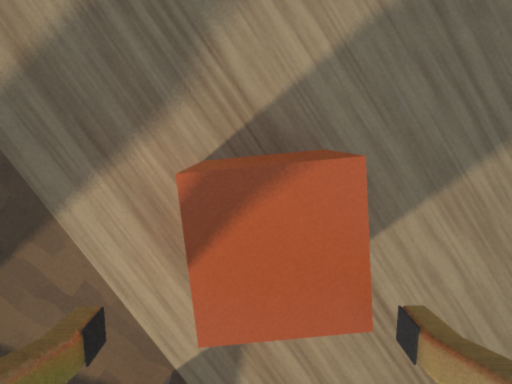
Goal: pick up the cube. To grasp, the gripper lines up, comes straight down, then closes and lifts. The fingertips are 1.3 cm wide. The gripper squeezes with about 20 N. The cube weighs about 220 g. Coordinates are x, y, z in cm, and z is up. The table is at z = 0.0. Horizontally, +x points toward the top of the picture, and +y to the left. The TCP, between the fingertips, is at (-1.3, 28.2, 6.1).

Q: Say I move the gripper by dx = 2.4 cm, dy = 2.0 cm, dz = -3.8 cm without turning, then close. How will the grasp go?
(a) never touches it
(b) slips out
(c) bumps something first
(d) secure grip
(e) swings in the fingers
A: c

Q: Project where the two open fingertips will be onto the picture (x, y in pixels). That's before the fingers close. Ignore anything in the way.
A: (93, 229) and (321, 228)

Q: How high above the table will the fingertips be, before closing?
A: 2.3 cm
